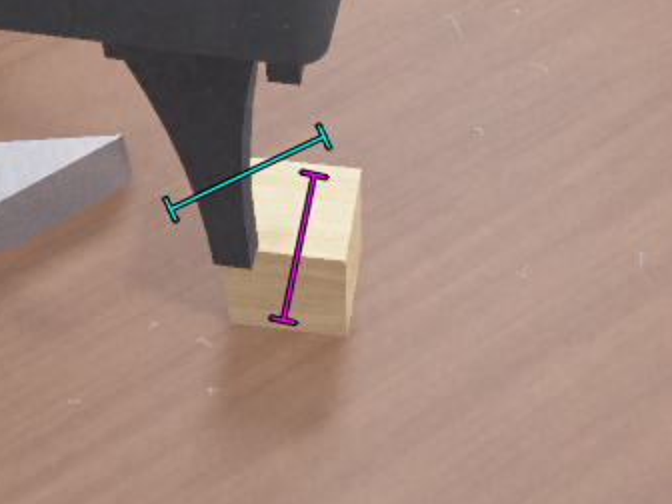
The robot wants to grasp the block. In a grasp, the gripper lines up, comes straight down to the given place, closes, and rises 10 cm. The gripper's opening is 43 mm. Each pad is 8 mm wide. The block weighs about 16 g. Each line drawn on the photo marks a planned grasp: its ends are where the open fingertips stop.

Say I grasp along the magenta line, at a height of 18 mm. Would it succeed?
Yes
